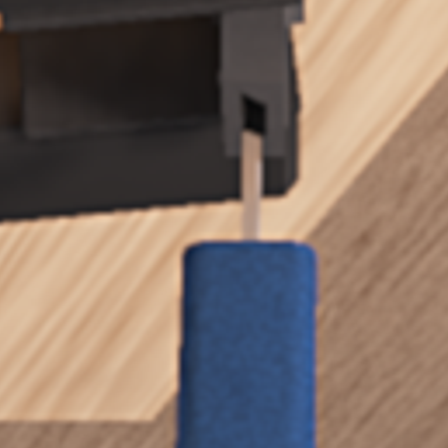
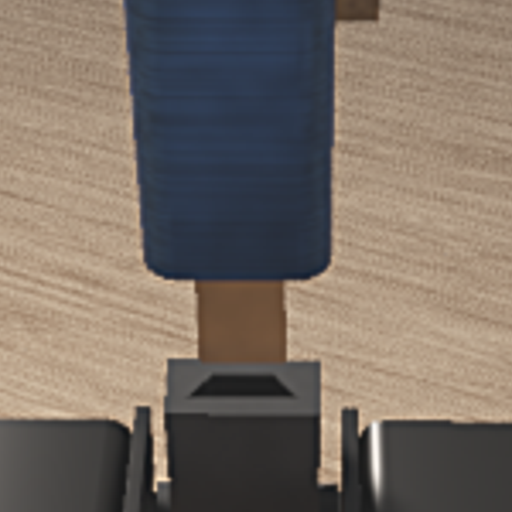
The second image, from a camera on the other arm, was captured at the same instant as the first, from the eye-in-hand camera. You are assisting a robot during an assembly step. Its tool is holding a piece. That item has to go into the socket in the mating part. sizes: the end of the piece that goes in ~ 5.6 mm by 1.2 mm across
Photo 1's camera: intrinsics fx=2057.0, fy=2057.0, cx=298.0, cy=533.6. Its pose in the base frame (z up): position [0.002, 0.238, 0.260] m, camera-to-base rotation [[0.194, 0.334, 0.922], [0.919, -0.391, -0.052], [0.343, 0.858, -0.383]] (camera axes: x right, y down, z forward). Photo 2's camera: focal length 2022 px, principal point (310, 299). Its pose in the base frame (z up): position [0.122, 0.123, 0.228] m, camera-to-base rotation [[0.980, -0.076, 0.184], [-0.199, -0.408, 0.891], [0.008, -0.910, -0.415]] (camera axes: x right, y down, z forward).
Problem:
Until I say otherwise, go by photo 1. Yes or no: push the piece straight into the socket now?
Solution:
Yes. It's lined up and straight, so guide it straight in.
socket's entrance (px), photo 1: (254, 119)
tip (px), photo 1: (252, 150)
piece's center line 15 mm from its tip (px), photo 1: (249, 314)
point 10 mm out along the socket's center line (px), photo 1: (251, 226)
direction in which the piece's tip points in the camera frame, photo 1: [0.01, -0.91, 0.41]
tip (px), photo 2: (242, 356)
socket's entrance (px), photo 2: (243, 386)
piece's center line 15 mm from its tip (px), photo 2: (237, 183)
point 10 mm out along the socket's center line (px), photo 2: (239, 277)
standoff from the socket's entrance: 2.9 mm
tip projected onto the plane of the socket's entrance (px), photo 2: (243, 386)
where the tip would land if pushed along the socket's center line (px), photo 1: (253, 120)
